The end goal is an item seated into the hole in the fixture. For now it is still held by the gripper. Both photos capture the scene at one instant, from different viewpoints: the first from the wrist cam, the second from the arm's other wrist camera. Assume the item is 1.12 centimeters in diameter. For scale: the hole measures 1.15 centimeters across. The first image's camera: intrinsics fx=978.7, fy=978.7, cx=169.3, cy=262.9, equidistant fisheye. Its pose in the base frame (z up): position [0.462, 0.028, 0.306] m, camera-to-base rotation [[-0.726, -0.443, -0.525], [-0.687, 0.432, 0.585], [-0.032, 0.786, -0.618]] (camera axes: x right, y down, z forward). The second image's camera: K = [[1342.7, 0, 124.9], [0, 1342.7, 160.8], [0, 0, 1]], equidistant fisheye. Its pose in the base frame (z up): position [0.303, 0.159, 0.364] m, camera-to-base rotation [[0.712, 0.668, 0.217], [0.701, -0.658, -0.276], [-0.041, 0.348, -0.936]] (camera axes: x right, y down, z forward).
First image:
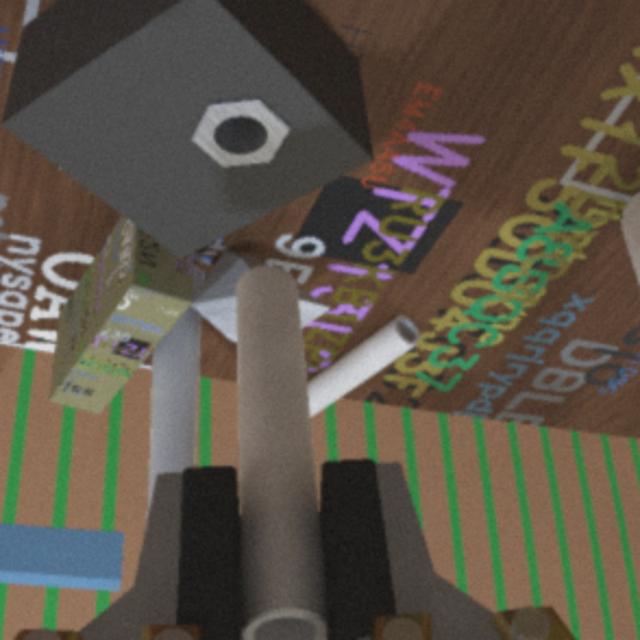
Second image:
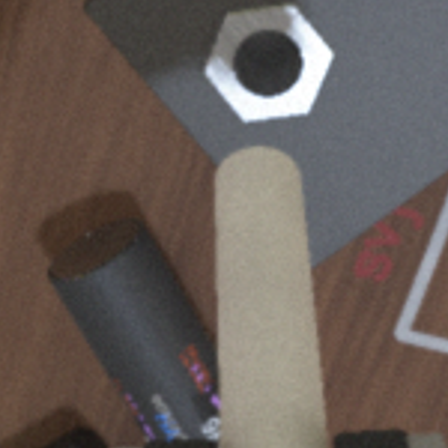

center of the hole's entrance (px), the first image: [240, 135]
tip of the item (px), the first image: [266, 290]
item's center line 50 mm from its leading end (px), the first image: [279, 505]
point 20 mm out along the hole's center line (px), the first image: [242, 206]
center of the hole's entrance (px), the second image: [268, 64]
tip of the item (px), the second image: [257, 181]
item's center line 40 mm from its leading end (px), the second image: [271, 405]
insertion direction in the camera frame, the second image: [0.04, -0.35, 0.94]
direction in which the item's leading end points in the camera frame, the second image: [0.04, -0.59, 0.81]
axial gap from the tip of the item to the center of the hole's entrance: 43 mm
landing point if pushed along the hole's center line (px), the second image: [243, 83]
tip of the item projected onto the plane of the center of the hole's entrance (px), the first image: [260, 124]
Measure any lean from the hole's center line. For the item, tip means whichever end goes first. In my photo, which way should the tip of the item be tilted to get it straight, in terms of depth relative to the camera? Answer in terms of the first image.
Toward the camera
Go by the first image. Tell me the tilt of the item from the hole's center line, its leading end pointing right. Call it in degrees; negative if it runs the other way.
-1
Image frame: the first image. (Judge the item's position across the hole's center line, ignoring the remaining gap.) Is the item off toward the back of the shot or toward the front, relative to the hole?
Toward the front
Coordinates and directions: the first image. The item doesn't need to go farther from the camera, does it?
Yes, it does.
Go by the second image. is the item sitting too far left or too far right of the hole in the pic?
too far left
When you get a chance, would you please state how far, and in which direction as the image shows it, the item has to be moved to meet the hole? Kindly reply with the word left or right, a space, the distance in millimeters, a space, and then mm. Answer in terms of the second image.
right 4 mm
